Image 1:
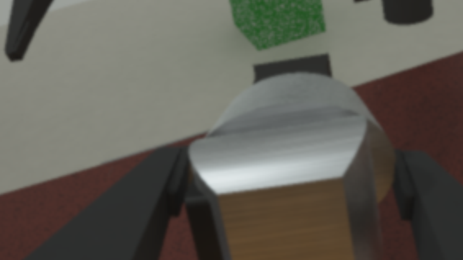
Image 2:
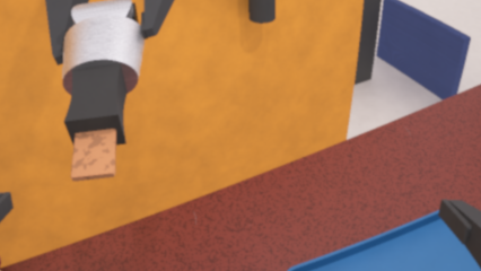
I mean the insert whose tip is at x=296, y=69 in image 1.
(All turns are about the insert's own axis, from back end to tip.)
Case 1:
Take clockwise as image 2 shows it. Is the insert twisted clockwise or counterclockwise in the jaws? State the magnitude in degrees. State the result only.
Clockwise, 10 deg
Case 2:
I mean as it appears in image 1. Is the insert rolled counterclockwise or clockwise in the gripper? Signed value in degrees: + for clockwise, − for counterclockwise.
-10
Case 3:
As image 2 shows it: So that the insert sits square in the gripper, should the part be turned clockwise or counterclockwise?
Counterclockwise
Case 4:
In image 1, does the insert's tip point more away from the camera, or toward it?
Away
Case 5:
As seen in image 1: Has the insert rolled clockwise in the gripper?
No
